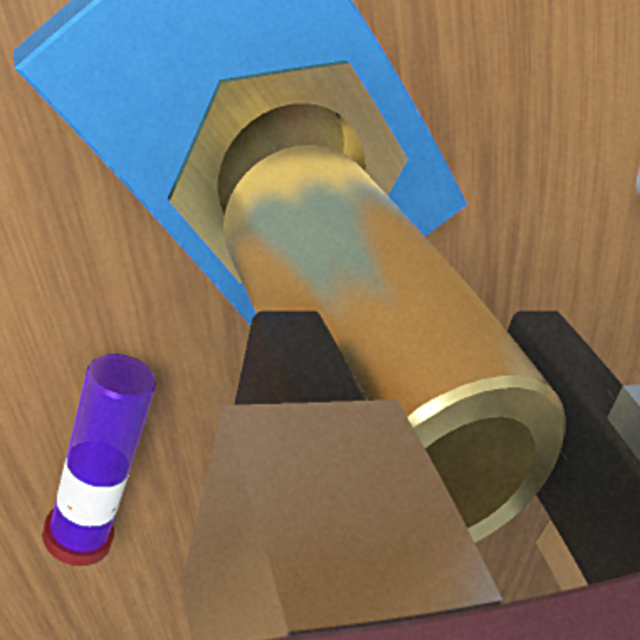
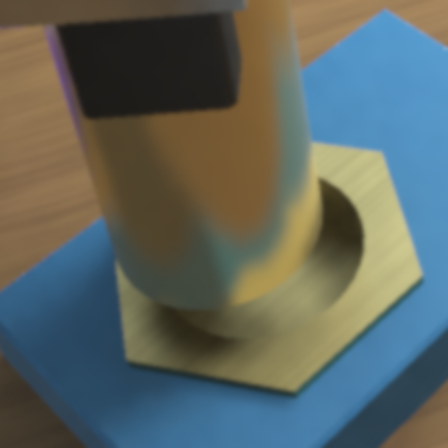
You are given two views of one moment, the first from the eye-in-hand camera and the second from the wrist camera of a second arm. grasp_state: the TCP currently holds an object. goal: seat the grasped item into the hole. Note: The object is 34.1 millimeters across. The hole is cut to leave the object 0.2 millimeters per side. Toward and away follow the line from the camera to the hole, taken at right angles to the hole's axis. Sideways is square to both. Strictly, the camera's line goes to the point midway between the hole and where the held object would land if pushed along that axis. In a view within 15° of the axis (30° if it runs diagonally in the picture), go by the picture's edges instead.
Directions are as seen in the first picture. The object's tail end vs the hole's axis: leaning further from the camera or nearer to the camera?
Nearer

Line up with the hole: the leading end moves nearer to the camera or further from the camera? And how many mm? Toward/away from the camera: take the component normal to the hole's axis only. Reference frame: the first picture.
4 mm nearer

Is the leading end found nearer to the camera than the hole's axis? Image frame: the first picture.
No

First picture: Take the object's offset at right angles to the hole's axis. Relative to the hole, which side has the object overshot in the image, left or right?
Left

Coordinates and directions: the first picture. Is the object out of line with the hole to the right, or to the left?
left
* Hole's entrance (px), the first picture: (293, 178)
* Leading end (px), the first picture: (300, 220)
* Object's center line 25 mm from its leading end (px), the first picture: (342, 282)
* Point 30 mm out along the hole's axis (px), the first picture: (346, 249)
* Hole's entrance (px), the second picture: (262, 249)
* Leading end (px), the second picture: (219, 222)
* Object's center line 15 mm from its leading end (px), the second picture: (204, 161)
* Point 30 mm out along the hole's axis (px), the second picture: (232, 129)
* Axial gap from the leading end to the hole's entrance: 8 mm
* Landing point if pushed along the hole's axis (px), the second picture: (227, 252)
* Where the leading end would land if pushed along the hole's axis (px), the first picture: (288, 203)

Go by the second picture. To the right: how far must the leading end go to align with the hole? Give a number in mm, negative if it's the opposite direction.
+6
